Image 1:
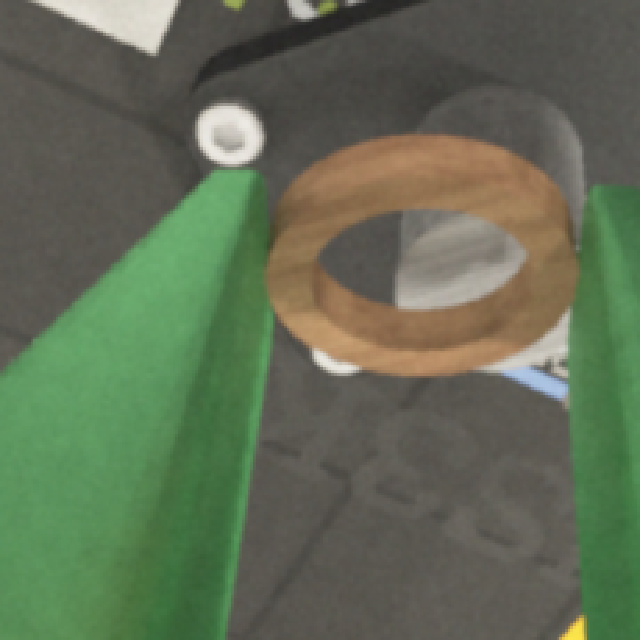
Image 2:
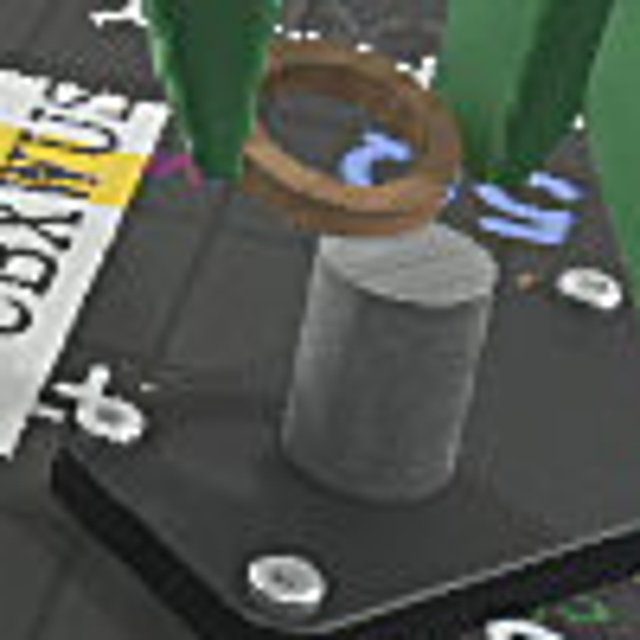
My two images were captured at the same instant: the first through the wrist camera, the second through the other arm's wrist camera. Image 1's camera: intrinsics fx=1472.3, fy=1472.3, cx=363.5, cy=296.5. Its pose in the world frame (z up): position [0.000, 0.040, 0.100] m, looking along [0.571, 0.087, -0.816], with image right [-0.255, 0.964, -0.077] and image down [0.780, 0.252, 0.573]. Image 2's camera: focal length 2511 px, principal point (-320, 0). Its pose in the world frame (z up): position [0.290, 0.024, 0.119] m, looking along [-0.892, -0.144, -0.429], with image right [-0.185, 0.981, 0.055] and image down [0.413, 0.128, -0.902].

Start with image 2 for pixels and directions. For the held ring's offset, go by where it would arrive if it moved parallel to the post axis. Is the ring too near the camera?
No
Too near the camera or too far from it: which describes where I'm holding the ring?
Too far from it.
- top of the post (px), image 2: (406, 257)
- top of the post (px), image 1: (493, 293)
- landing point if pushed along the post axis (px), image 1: (424, 199)
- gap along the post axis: 6.3 mm
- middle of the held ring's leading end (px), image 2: (327, 153)
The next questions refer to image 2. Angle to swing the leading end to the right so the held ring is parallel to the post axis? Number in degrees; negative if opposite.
10
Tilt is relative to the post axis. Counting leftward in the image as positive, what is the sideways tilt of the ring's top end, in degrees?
-10°
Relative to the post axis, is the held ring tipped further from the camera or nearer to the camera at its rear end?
nearer
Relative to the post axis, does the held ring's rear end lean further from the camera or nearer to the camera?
nearer
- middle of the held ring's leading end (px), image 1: (421, 240)
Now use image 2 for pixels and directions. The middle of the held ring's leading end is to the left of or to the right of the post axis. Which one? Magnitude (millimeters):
left, 9.3 mm
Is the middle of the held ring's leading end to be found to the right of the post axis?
no
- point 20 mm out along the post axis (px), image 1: (492, 445)
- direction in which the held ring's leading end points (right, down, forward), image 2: [-0.13, 0.74, 0.65]
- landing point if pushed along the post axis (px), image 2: (316, 208)
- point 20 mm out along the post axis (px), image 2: (445, 74)
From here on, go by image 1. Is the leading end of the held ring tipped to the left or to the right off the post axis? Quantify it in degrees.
left, 3°
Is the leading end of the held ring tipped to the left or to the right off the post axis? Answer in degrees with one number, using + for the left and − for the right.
3
